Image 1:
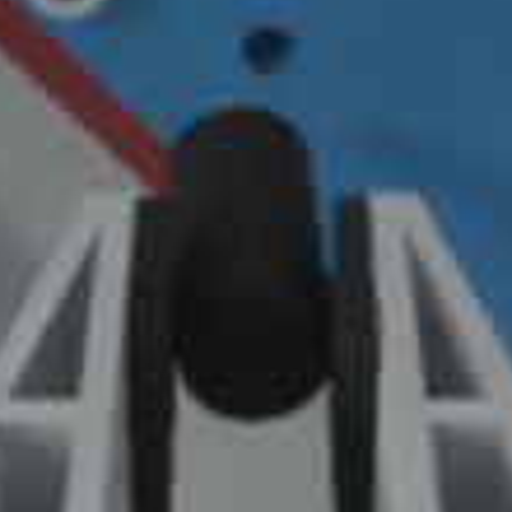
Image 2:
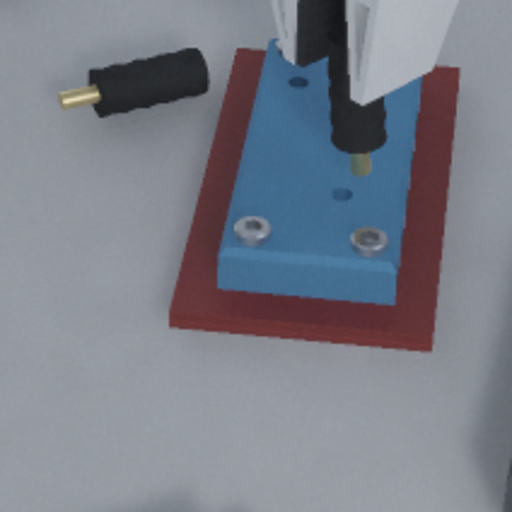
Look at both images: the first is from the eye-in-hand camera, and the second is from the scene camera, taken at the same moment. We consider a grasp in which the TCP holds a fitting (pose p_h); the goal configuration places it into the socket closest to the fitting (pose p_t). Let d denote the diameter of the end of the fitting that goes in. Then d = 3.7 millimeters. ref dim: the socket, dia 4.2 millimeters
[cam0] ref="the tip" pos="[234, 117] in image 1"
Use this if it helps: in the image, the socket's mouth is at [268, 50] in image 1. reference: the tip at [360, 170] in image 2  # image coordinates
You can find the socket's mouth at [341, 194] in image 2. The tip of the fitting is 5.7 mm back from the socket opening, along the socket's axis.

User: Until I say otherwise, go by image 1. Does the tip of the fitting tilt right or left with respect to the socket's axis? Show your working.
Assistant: Tip at [234, 117]
30 mm back along its center line: [254, 355]
If it were straight, that would be at [231, 386]
The difference has a component of 23.5 px right
At about 16.43 px/mm, that's 23.5 / 16.43 = 1.4 mm
Its rear end leans asin(1.4 / 30) = 3° that way, so its tip points left
So: Left
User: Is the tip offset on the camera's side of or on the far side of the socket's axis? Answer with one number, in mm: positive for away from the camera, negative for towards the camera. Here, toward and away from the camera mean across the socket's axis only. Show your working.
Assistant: Image 1: tip at [234, 117], socket at [268, 50]
Image 2: tip at [360, 170], socket at [341, 194]
Let g be the gap along the axis, d the offset away from image 1's camera, and s the offset to the right in image 1
s ≈ -2.5 mm
In image 1 it looks 4.9 mm out along the axis: 0.52 g + 0.85 d + 0.01 s = 4.9
In image 2 it looks 4.5 mm out along the axis: 0.81 g + 0.42 d + 0.41 s = 4.5
Solving: g = 5.6 mm, d = 2.4 mm
So: +2.4
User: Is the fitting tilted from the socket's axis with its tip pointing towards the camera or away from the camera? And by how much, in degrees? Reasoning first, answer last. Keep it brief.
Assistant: Tip at [234, 117]
30 mm back along its center line: [254, 355]
If it were straight, that would be at [231, 386]
The difference has a component of 29.6 px towards the camera
At about 12.71 px/mm, that's 29.6 / 12.71 = 2.3 mm
Its rear end leans asin(2.3 / 30) = 4° that way, so its tip points away from the camera
So: 4° away
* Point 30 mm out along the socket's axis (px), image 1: [271, 299]
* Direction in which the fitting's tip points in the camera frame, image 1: [-0.05, -0.46, 0.88]
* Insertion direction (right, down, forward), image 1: [0.00, -0.53, 0.85]
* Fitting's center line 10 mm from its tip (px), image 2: [358, 127]
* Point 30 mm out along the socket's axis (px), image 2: [348, 59]
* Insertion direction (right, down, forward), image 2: [-0.06, 0.82, 0.57]
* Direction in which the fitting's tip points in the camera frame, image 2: [0.03, 0.81, 0.59]
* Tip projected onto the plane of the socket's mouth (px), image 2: [359, 195]
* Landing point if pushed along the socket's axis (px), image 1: [235, 75]
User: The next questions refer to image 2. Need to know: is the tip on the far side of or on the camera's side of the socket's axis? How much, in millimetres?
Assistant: 0.1 mm to the camera's side
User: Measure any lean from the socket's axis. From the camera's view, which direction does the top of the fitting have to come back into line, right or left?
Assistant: Right
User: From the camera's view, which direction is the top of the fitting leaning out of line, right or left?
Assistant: Left
